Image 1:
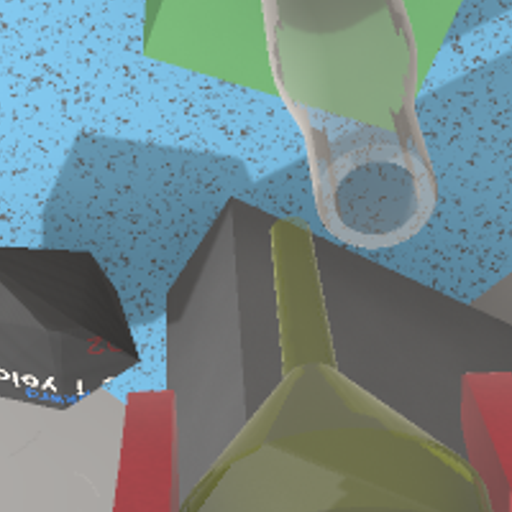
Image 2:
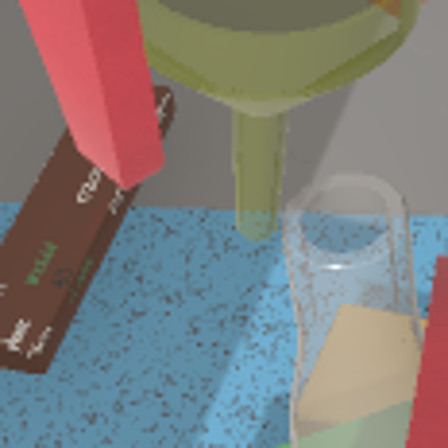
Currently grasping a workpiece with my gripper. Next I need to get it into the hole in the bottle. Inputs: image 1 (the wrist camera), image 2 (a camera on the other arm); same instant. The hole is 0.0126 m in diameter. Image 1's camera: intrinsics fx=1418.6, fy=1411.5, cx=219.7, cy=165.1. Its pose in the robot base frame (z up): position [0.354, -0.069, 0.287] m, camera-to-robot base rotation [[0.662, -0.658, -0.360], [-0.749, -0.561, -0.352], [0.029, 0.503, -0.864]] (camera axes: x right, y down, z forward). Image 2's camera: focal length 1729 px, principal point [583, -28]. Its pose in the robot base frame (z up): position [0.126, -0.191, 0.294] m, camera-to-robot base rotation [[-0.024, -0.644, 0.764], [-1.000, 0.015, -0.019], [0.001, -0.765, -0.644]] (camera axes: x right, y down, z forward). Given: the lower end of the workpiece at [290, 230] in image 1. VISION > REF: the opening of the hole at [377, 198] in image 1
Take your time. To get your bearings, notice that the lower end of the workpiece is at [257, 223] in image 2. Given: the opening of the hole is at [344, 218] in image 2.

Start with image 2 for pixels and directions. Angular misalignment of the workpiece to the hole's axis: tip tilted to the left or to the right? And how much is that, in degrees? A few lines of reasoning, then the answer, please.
Tip at [257, 223]
30 mm back along its center line: [261, 81]
If it were straight, that would be at [227, 57]
The difference has a component of 30.6 px to the right
At about 8.38 px/mm, that's 30.6 / 8.38 = 3.7 mm
Its tail end leans asin(3.7 / 30) = 7° that way, so its tip points to the left
So: 7° left
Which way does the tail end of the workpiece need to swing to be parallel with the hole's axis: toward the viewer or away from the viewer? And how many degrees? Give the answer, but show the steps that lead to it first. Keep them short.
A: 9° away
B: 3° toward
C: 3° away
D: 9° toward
If it were straight, the workpiece would be seen about 43° from end-on
It's seen about 34° from end-on
Its tail end leans 43 - 34 = 9° toward the viewer, so its tip points away from the viewer
So: A
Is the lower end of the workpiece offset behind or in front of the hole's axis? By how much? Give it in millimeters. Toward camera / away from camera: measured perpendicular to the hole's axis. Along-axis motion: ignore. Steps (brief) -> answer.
Image 2: tip at [257, 223], hole at [344, 218]
Image 1: tip at [290, 230], hole at [377, 198]
Let g be the gap along the axis, d the offset away from image 2's camera, and s the offset to the right in image 2
s ≈ -11.8 mm
In image 2 it looks 1.0 mm out along the axis: 0.67 g + 0.74 d + 0.03 s = 1.0
In image 1 it looks 1.6 mm out along the axis: 0.54 g - 0.61 d + 0.58 s = 1.6
Solving: g = 8.8 mm, d = -6.1 mm
So: 6.1 mm in front
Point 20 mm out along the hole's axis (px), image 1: [395, 276]
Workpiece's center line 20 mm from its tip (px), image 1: [305, 337]
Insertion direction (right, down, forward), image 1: [-0.03, -0.50, 0.86]
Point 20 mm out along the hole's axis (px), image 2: [331, 116]
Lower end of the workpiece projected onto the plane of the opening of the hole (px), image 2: [264, 267]
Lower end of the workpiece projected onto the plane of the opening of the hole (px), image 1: [285, 198]
